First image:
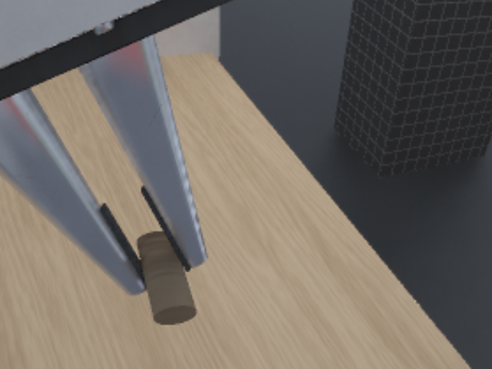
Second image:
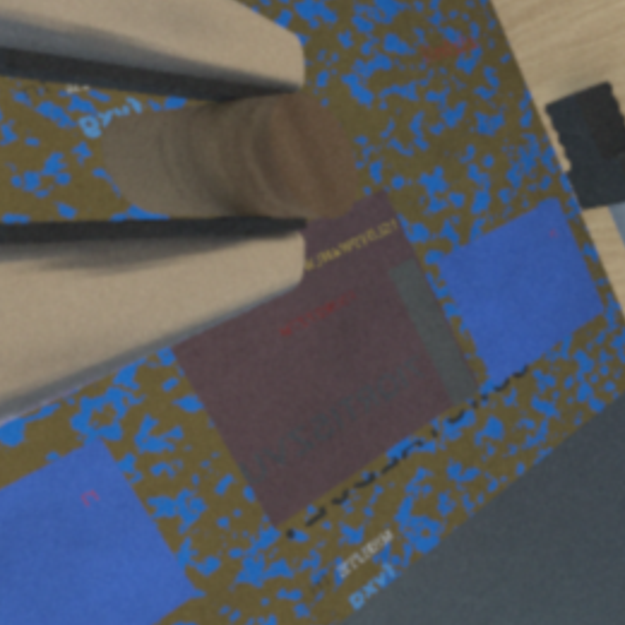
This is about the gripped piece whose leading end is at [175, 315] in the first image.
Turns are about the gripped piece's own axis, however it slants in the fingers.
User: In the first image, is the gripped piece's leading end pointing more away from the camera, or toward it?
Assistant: toward
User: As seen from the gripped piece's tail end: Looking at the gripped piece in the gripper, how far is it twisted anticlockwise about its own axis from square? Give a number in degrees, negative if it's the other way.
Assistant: 23
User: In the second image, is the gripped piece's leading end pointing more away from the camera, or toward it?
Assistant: away
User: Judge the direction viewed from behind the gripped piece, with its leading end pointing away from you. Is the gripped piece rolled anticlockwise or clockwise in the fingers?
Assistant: anticlockwise
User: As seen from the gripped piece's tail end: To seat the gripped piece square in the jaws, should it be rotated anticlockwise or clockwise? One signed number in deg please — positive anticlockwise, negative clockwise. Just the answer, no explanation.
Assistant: -23
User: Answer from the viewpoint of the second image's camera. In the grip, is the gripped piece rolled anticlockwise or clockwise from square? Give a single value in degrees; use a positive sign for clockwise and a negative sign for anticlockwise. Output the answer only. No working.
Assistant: -23
